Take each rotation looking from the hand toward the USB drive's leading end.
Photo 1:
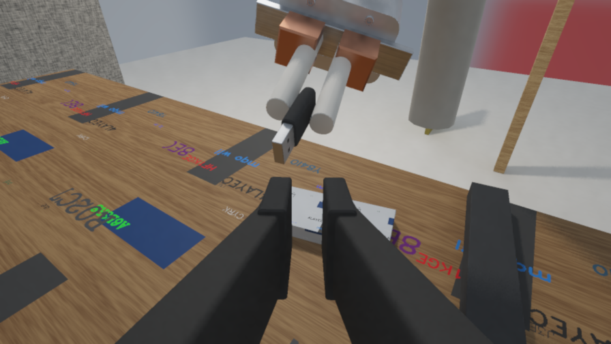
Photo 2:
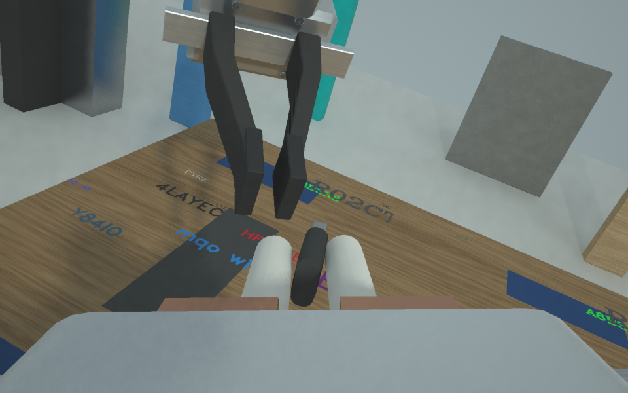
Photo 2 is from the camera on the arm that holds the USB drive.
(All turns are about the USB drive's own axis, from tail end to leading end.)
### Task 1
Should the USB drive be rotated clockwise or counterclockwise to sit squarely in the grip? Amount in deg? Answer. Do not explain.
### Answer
Counterclockwise, 13.0°

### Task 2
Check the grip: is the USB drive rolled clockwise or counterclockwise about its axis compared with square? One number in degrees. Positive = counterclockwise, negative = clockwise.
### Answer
-13.0
